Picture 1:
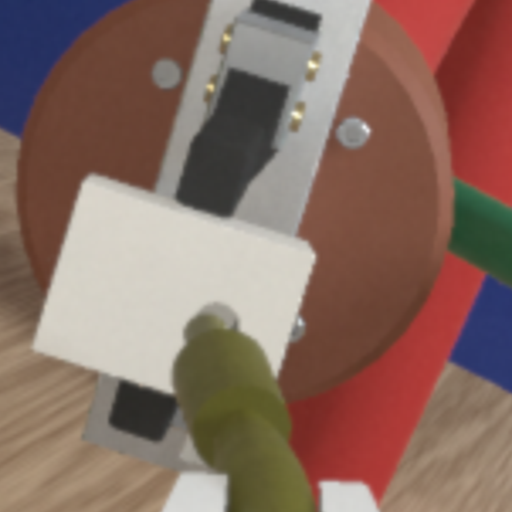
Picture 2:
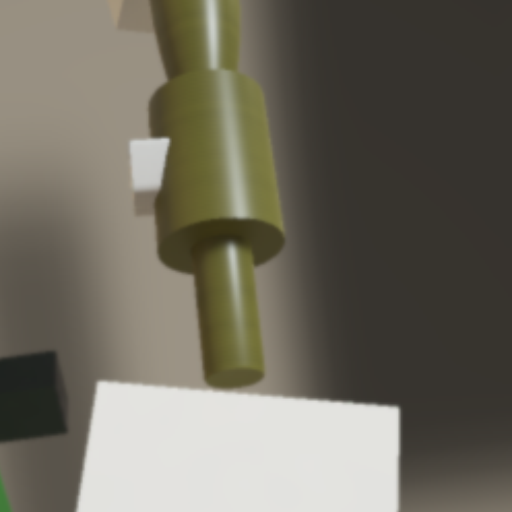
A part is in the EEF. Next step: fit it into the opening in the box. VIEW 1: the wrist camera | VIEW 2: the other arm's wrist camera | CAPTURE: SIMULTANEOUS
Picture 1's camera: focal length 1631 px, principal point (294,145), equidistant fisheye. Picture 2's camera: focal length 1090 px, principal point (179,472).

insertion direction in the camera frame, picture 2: [-0.11, 0.89, -0.44]
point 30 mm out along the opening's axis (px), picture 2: (256,160)
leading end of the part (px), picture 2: (234,379)
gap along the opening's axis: 7 mm
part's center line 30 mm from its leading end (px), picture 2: (201,64)
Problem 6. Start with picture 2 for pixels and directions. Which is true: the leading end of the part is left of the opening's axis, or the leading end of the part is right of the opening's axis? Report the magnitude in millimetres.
0 mm
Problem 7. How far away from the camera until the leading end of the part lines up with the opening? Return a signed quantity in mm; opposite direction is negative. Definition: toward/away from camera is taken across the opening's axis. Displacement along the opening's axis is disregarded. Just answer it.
-1
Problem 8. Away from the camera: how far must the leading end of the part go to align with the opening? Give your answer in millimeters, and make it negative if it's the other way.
-1
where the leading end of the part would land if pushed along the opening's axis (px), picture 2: (227,458)
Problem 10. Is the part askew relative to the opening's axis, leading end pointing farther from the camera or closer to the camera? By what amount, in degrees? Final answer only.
farther, 12°
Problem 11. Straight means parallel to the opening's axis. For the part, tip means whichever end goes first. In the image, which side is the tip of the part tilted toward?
Right
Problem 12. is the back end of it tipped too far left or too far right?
left
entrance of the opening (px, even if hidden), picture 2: (228,450)
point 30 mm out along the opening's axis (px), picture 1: (218,370)
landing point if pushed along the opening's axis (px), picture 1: (204,322)
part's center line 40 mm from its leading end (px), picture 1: (266,496)
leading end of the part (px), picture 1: (204,332)
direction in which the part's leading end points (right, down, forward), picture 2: [0.09, 0.96, -0.25]
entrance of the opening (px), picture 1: (216,325)
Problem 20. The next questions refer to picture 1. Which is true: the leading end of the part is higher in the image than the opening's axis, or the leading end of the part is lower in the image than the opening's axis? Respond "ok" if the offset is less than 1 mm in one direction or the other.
ok
